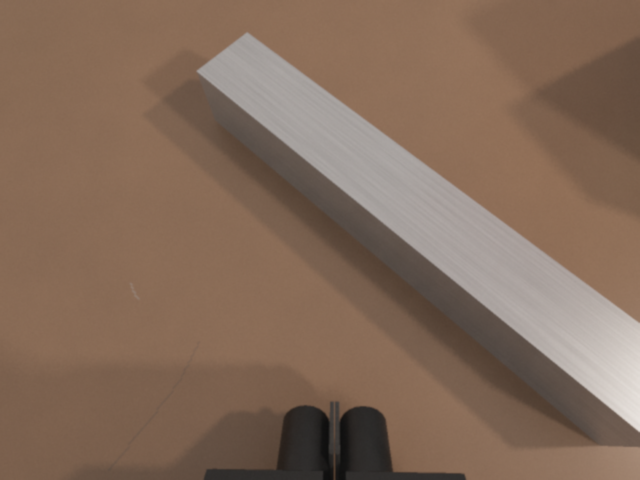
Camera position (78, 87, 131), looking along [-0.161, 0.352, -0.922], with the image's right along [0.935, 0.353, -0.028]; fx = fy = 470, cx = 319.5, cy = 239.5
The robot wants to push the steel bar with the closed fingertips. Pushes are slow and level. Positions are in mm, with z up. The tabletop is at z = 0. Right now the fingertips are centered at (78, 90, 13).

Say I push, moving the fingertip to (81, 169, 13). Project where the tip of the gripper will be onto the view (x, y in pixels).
(437, 156)

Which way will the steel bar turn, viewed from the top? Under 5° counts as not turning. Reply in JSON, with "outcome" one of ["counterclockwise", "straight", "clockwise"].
{"outcome": "counterclockwise"}
